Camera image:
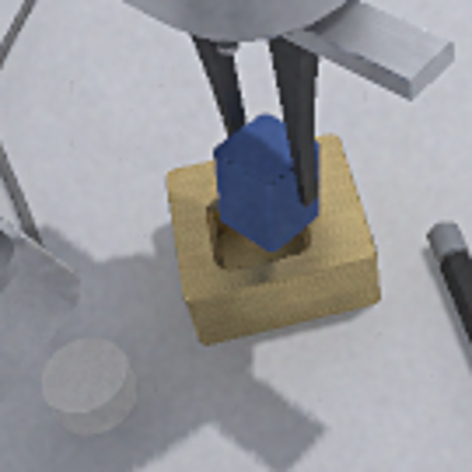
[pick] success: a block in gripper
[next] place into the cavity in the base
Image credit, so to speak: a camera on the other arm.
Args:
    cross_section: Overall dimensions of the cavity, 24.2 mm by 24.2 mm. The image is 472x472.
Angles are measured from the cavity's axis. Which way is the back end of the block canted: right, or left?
It's canted right.
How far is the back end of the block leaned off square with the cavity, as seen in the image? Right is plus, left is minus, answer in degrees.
6.3°
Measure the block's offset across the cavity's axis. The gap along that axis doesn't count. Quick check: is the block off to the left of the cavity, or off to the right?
It's off to the right.
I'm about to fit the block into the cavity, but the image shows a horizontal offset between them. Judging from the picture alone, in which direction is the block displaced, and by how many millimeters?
Right, 4 mm.
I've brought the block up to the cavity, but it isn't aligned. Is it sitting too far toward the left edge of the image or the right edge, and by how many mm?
The right edge, 4 mm
